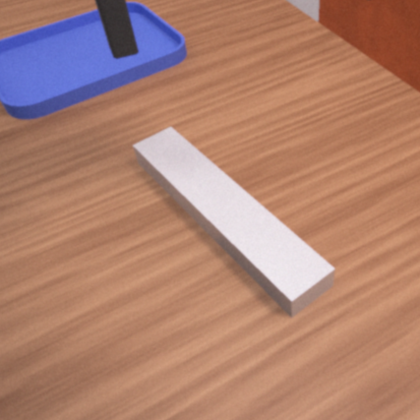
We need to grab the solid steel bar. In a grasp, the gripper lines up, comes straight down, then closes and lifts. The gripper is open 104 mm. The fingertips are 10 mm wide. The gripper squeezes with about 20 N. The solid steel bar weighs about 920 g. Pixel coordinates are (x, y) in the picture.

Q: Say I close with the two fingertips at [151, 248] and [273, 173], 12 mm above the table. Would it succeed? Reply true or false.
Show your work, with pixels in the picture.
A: Way in: clear.
The fingers overlap it by 6 mm from their tips.
Width at the pads: 34 mm
Once gripped, the pads press on it head-on.
Weight: about 920 g
Center of mass: [222, 208], 1 mm horizontally from the middle of where it's gripped
The pads can hold that.
Answer: true
